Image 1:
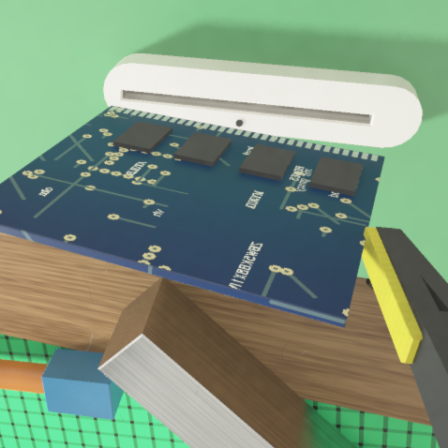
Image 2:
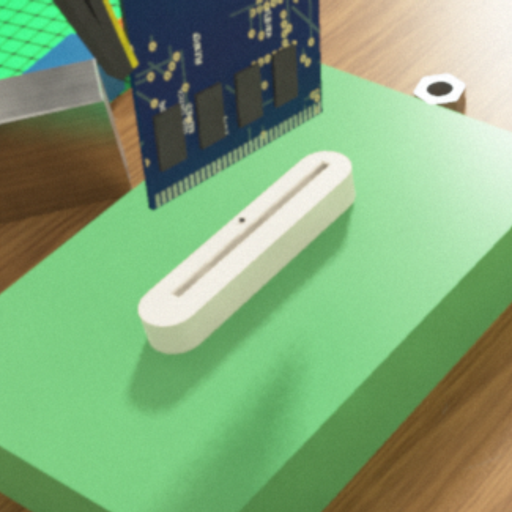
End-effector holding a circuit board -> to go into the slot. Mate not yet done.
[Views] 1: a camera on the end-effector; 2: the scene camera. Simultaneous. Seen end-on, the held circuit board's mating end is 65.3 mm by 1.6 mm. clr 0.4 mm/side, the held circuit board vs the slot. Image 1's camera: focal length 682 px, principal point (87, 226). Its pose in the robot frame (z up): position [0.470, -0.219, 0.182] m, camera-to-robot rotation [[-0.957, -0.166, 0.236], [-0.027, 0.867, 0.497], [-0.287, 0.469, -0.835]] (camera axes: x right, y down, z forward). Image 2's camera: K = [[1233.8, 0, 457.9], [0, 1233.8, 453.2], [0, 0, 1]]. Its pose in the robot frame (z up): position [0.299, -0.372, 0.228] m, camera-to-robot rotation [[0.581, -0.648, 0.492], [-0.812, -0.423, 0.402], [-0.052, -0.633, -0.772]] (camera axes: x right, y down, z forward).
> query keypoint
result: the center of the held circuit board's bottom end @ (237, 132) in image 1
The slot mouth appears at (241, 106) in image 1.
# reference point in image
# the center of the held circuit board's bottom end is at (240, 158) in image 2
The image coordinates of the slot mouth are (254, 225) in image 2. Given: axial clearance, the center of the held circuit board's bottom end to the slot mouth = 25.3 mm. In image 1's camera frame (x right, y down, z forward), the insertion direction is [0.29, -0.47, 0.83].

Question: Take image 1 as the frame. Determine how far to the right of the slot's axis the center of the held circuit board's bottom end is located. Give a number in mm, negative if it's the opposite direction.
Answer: 1.0
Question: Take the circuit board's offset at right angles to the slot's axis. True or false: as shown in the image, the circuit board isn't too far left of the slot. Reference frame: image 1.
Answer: True
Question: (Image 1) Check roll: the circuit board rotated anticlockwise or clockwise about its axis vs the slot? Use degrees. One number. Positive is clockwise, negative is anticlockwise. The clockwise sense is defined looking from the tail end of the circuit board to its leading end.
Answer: 1
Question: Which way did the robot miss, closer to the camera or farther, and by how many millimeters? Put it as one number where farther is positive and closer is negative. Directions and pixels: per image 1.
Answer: -2.7 mm
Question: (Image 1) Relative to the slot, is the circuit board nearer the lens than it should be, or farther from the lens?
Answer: Nearer
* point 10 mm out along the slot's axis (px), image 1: (237, 119)
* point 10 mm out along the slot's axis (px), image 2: (247, 197)
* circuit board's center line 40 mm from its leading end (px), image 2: (229, 13)
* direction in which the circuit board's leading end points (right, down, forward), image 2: [-0.05, 0.72, 0.70]
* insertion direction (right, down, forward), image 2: [0.05, 0.63, 0.77]
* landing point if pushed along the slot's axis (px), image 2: (257, 231)
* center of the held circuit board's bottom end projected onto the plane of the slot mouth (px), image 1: (247, 98)
